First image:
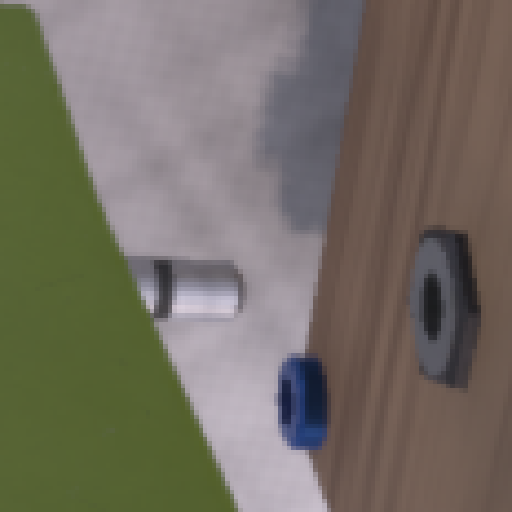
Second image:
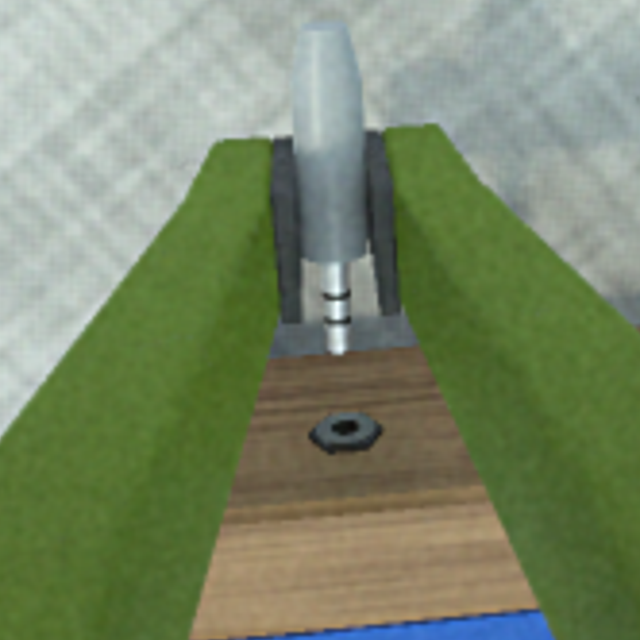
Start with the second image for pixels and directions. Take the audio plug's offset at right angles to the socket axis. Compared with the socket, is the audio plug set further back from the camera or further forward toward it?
Further back

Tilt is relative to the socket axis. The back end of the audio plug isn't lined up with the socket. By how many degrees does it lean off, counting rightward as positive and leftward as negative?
+2°
